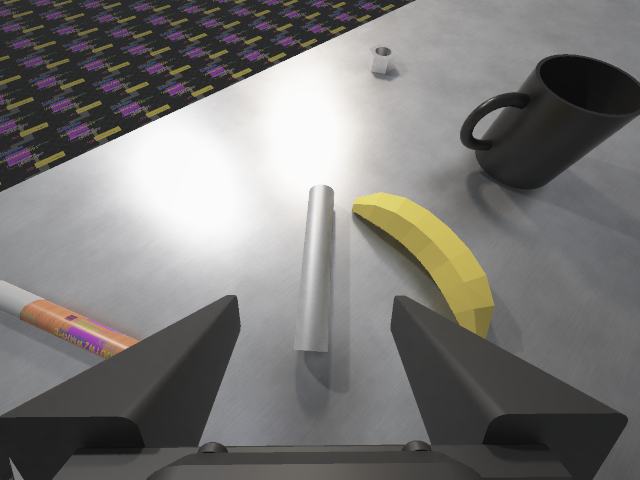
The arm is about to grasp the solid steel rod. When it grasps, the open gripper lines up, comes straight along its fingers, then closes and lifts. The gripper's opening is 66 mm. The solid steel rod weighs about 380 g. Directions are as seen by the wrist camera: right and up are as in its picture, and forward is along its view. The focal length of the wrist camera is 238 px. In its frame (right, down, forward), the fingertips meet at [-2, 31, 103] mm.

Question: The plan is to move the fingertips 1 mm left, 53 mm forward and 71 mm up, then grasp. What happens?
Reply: The fingers miss it, and close on air.

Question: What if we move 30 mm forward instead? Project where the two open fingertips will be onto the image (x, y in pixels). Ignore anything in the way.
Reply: [257, 296] and [376, 296]

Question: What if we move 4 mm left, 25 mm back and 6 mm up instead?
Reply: [201, 318] and [404, 318]

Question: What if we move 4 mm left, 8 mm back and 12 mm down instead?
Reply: [223, 349] and [389, 349]

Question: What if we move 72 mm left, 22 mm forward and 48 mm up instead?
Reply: [115, 206] and [243, 207]
